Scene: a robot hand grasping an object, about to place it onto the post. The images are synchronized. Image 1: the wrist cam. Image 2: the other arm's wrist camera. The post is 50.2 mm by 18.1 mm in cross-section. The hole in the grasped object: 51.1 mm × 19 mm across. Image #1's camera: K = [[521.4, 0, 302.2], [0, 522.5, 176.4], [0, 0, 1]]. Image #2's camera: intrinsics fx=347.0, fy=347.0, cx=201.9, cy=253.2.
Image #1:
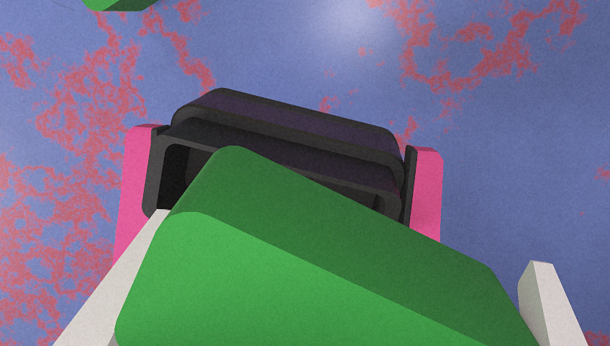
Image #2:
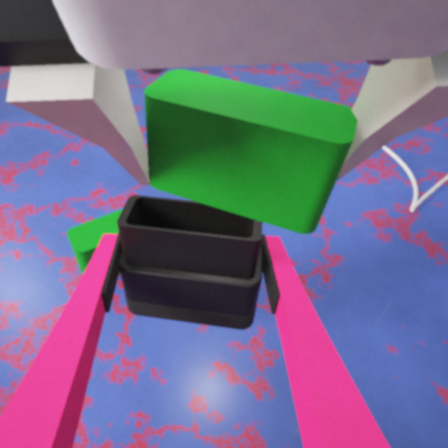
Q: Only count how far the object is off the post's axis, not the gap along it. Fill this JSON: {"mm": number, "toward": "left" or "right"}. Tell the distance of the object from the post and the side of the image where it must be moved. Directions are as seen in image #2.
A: {"mm": 14.5, "toward": "left"}
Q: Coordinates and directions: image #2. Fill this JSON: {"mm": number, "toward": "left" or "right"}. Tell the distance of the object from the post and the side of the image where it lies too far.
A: {"mm": 14.5, "toward": "right"}
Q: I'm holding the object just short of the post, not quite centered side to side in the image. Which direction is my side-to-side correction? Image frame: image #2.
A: Leftward.
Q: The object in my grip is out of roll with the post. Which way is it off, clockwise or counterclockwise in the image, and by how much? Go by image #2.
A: Clockwise, by 13°.
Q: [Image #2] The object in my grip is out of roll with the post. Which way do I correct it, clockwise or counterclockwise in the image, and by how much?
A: Counterclockwise, by 13°.
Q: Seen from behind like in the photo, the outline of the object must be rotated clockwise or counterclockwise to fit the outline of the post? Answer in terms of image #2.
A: counterclockwise
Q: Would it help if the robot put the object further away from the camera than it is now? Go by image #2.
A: Yes
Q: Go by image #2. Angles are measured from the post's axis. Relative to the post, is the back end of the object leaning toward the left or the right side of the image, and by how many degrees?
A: Toward the right side, 3 degrees
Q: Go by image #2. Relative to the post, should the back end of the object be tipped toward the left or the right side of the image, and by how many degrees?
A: Toward the left side, 3 degrees
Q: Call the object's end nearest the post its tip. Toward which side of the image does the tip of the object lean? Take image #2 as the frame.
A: Left
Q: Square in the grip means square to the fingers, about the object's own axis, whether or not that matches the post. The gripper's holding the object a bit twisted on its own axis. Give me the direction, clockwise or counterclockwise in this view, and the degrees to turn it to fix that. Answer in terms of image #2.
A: Counterclockwise, 22°
